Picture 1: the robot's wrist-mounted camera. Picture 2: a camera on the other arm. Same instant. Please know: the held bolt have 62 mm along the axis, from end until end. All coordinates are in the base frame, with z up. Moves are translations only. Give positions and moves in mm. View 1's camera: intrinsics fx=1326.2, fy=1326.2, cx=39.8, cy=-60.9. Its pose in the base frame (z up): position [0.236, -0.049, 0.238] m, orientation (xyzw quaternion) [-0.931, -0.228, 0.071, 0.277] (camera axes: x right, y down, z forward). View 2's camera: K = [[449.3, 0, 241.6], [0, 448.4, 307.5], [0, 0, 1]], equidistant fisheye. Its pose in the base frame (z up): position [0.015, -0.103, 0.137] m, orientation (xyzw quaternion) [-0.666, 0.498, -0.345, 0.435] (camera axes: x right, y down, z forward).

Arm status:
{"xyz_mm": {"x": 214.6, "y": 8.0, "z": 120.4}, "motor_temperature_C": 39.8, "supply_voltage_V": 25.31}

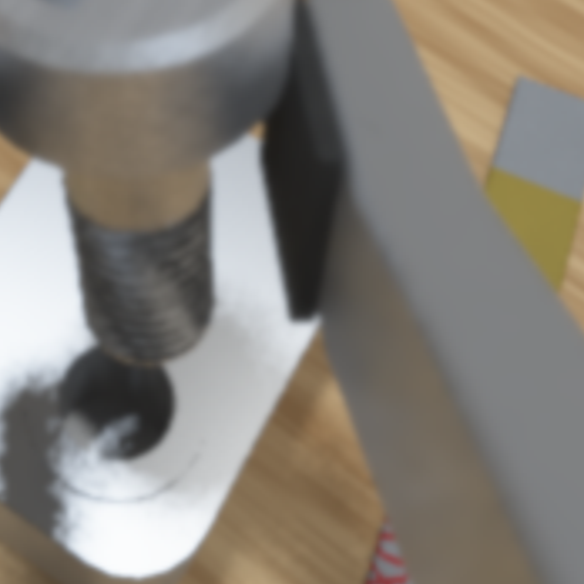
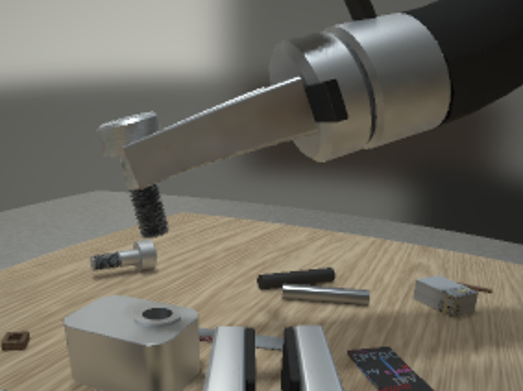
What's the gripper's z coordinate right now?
120.4
